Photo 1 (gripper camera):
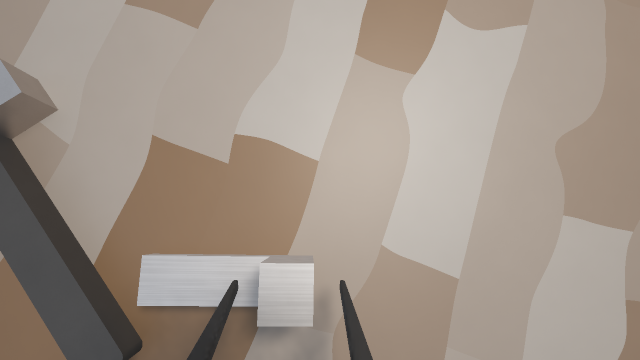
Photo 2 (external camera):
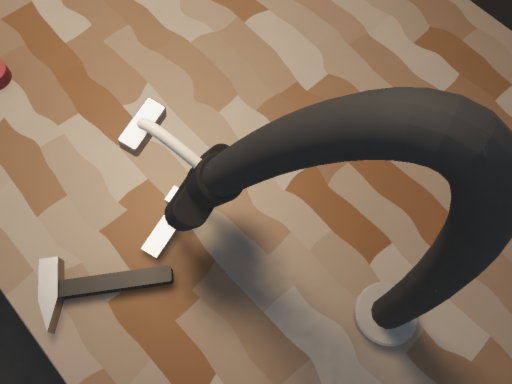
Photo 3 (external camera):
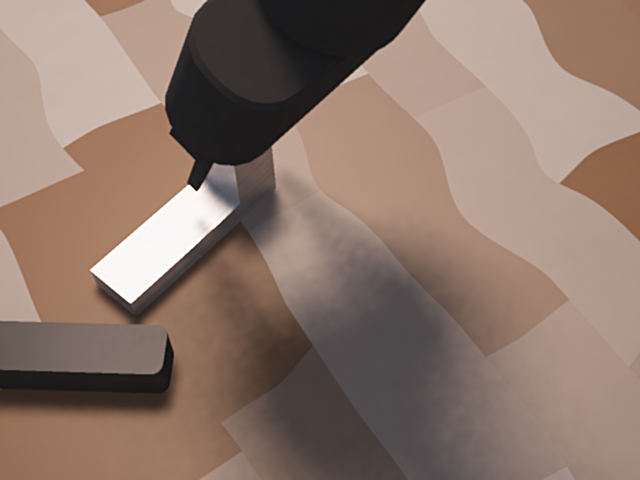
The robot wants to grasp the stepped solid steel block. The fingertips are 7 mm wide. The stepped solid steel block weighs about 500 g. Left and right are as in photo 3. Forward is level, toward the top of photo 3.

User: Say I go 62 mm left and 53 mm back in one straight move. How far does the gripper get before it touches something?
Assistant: About 15 mm
